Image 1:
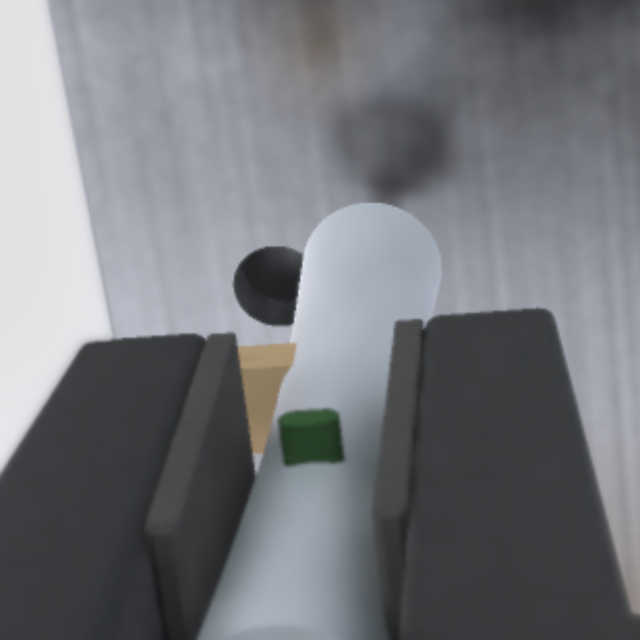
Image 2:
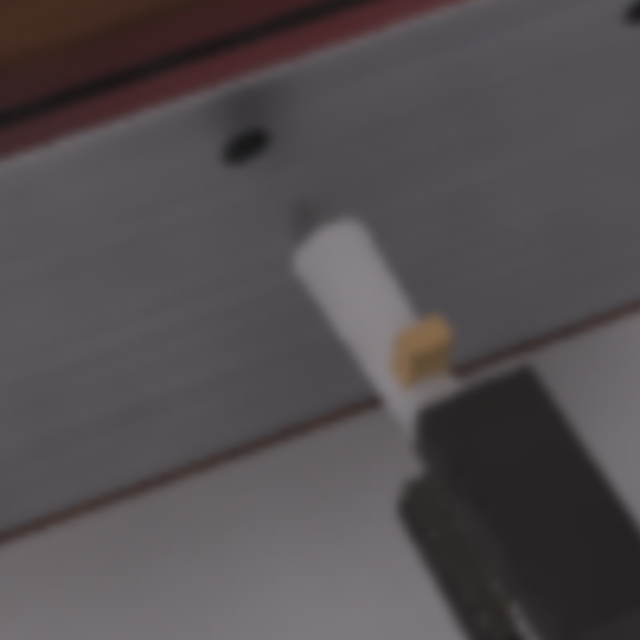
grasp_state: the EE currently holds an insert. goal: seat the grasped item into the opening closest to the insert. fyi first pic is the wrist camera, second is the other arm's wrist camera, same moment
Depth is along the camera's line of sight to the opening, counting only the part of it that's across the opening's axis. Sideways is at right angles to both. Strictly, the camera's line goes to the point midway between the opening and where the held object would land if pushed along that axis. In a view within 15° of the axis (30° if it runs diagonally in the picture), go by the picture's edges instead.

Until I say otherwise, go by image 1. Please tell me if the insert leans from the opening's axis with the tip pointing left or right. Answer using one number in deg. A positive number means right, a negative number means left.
+1
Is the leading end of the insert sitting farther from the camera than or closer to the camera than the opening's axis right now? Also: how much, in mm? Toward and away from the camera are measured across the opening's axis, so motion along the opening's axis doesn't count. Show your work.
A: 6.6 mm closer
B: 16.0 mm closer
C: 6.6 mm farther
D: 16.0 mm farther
Image 1: tip at (379, 232), opening at (277, 286)
Image 2: tip at (299, 201), opening at (245, 148)
Let g be the gap along the axis, d the offset away from image 1's camera, and s the offset to the right in image 1
s ≈ 5.2 mm
In image 1 it looks -4.6 mm out along the axis: 0.43 g + 0.9 d - 0.04 s = -4.6
In image 2 it looks 7.3 mm out along the axis: 0.85 g - 0.31 d + 0.42 s = 7.3
Solving: g = 3.6 mm, d = -6.6 mm
=> A
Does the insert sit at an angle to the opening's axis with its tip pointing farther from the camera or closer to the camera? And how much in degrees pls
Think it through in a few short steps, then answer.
If it were straight, the insert would be seen about 23° from end-on
It's seen about 20° from end-on
Its rear end leans 23 - 20 = 3° closer to the camera, so its tip points farther from the camera
=> Farther, 3°
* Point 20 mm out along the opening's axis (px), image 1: (236, 442)
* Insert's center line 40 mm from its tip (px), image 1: (316, 553)
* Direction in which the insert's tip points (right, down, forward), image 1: [-0.04, -0.38, 0.92]
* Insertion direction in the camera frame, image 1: [-0.04, -0.44, 0.90]
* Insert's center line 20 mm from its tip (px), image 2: (398, 356)
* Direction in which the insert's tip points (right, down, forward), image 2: [-0.41, -0.77, 0.49]
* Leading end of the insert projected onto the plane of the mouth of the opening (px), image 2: (284, 174)
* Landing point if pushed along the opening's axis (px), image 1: (383, 209)
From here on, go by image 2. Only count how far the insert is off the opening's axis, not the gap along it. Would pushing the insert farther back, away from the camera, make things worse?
Yes
